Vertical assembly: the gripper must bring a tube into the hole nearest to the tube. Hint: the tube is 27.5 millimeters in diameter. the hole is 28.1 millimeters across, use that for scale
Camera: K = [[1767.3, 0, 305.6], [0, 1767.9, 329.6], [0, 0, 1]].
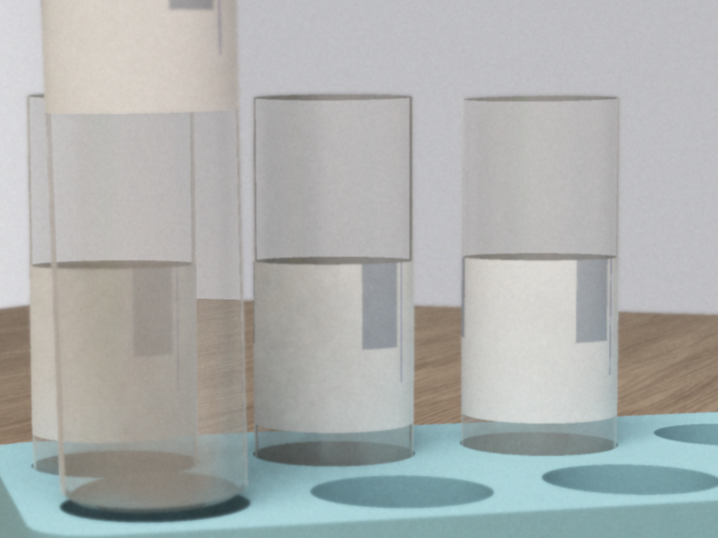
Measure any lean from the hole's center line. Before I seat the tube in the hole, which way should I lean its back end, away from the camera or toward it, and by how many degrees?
Away from the camera, by 3 degrees.
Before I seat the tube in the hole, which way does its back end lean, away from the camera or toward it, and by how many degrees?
Toward the camera, by 3 degrees.
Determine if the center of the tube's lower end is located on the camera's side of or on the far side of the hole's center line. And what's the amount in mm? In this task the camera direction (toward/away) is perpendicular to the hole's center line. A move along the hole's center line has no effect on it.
0.0 mm
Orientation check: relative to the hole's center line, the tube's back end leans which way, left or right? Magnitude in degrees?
left, 1 degree
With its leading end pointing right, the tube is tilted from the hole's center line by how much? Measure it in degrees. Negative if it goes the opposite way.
1
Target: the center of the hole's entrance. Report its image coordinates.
[155, 504]
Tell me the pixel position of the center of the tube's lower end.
[154, 491]
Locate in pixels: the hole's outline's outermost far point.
[155, 487]
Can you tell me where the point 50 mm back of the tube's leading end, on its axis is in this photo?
[144, 150]
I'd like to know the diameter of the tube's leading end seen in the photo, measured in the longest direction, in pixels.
168 px
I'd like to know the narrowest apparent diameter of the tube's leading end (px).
40 px
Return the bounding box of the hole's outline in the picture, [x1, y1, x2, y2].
[59, 487, 250, 523]
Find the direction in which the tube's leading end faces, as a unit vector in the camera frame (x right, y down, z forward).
[0.02, 0.99, 0.15]
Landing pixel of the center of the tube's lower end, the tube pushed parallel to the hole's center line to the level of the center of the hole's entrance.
[154, 504]
